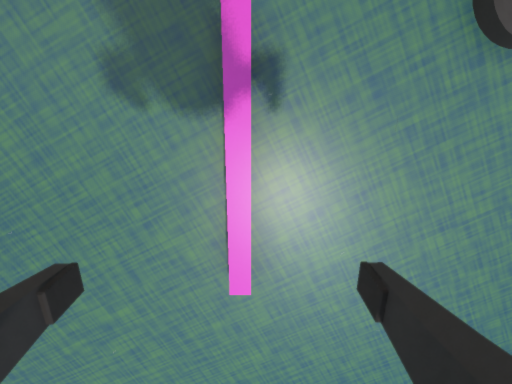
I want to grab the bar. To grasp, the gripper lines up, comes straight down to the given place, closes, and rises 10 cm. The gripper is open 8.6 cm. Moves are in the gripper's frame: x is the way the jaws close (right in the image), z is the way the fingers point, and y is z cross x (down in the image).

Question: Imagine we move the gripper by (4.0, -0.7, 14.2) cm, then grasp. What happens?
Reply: A finger hits the bar on the way in.

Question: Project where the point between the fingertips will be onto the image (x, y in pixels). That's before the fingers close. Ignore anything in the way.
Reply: (289, 162)

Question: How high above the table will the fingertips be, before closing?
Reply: 0.8 cm

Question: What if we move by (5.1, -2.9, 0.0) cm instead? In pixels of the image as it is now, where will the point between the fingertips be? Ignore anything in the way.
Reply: (397, 185)

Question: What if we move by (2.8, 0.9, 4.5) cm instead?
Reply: (289, 235)
